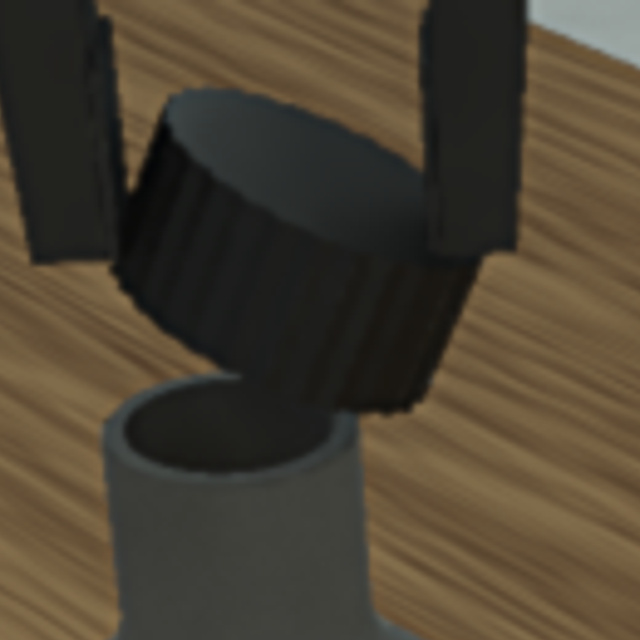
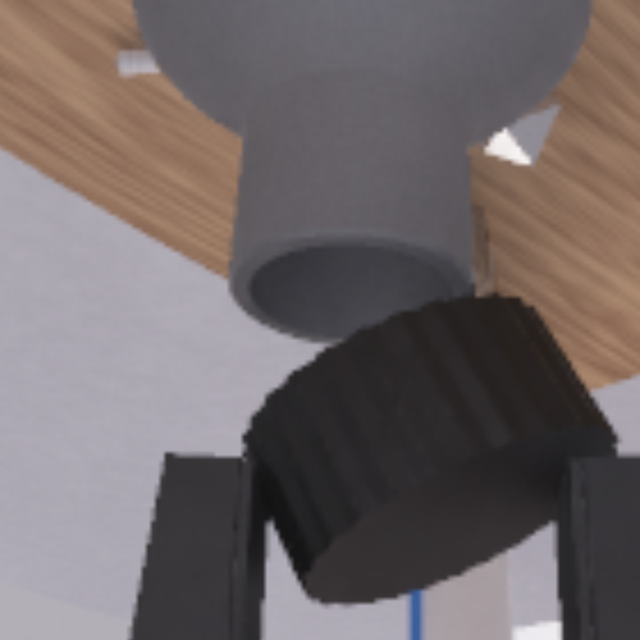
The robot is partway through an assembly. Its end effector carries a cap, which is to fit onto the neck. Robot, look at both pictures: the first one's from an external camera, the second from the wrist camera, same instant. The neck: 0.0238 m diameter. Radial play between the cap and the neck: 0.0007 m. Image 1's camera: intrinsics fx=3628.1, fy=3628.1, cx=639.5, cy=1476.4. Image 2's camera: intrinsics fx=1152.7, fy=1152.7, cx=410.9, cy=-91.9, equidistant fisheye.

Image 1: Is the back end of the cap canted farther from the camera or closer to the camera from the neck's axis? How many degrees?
1.2° farther
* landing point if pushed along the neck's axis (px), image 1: (278, 429)
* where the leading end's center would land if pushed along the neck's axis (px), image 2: (397, 301)
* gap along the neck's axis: 10.1 mm

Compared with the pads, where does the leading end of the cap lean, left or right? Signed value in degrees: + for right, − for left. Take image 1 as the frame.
-25.1
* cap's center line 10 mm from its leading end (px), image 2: (444, 484)
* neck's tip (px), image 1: (230, 425)
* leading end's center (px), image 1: (269, 323)
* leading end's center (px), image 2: (396, 396)

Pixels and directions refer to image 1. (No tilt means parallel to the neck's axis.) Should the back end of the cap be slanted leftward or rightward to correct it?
It should be slanted leftward.

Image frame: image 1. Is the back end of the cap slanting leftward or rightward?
It slants rightward.

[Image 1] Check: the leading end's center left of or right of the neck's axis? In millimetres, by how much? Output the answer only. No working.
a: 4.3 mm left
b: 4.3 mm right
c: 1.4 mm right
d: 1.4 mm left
b
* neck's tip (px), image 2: (350, 295)
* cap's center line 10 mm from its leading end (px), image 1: (310, 221)
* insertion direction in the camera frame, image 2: [0.00, -0.67, 0.74]
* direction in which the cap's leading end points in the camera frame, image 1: [-0.41, 0.72, 0.55]

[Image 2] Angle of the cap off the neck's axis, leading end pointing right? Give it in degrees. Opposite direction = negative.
-24.9

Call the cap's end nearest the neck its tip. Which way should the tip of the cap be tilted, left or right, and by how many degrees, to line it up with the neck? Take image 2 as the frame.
Right, 24.9 degrees

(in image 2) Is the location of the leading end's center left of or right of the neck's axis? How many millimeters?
4.5 mm right

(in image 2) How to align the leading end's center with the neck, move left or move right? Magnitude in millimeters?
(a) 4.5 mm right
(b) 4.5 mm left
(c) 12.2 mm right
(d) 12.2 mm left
b
